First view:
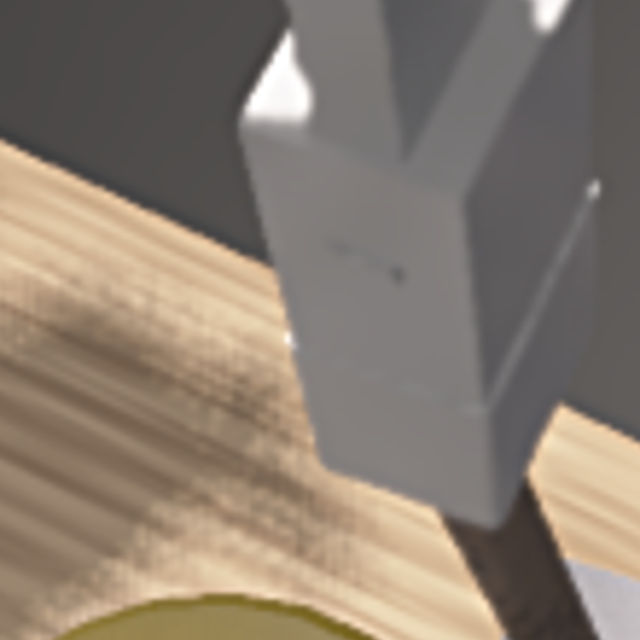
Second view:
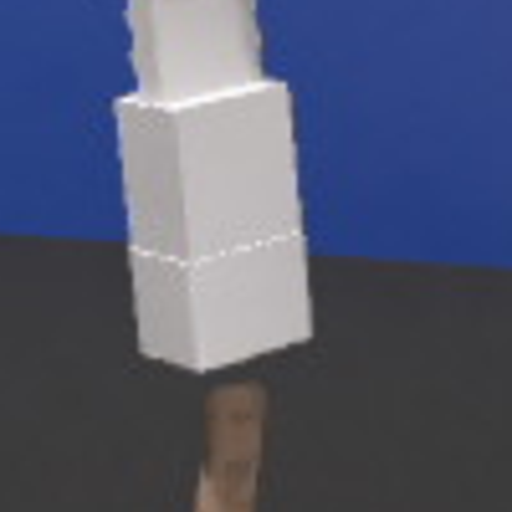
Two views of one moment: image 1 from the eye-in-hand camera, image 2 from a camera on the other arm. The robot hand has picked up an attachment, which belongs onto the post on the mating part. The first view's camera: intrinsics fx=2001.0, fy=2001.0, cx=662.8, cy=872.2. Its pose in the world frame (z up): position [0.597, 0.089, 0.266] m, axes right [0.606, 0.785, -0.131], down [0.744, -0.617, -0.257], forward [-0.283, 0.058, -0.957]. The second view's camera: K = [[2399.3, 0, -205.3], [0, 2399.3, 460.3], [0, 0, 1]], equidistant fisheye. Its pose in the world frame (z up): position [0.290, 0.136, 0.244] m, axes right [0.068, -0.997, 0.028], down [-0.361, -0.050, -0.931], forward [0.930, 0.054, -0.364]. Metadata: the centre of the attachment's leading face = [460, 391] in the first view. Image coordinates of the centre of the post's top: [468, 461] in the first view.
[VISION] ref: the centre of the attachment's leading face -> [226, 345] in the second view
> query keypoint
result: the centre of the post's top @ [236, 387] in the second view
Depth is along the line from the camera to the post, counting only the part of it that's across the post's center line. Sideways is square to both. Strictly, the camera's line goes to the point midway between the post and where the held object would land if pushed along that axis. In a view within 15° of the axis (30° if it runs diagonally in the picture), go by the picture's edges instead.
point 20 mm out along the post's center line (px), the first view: [379, 282]
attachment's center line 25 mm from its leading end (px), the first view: [423, 86]
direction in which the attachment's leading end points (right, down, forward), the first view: [-0.03, 0.34, 0.94]
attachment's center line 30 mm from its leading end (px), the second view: [199, 74]
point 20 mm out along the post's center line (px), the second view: [252, 210]
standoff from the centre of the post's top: 5 mm
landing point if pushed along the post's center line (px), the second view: [222, 389]
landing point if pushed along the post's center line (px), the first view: [479, 432]
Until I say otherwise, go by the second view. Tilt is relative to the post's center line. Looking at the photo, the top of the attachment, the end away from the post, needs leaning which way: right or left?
right
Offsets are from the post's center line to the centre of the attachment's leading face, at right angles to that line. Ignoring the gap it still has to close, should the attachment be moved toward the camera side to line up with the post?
No
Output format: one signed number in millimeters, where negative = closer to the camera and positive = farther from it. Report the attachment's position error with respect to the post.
-1
